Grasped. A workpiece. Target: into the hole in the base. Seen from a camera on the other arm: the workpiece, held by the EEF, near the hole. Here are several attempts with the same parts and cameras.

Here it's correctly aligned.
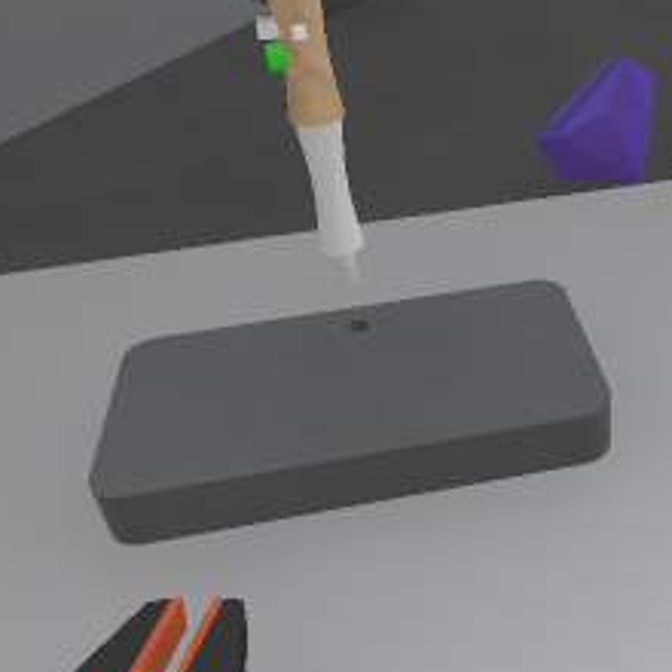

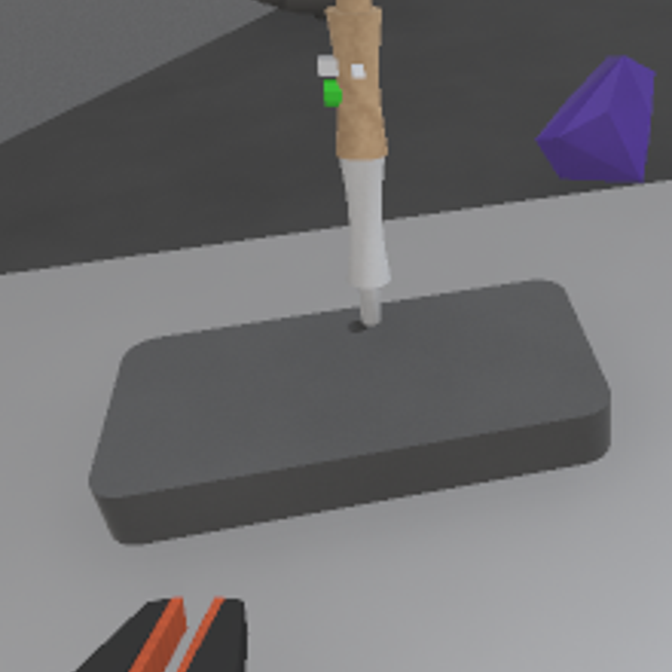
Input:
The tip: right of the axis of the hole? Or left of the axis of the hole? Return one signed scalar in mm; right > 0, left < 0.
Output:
2.9
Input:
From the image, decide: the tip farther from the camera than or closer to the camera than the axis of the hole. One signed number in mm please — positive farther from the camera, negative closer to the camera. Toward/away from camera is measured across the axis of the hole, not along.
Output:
0.2
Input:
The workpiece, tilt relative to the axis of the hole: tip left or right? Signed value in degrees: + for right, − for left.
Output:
-6
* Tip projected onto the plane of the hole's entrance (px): (371, 323)
